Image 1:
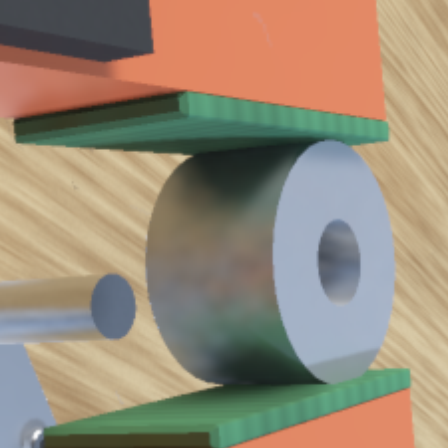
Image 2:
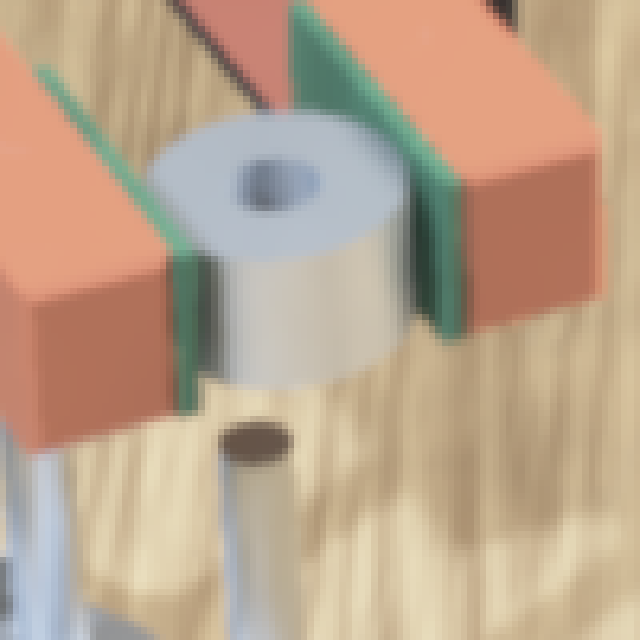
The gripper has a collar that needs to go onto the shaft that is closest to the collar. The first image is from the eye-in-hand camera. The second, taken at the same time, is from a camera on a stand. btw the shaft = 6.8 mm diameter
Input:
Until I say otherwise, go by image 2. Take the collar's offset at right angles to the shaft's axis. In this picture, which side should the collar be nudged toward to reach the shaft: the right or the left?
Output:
It should be nudged toward the left.
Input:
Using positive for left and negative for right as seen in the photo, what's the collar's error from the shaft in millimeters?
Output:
-3.2 mm
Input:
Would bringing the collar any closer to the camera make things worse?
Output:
No
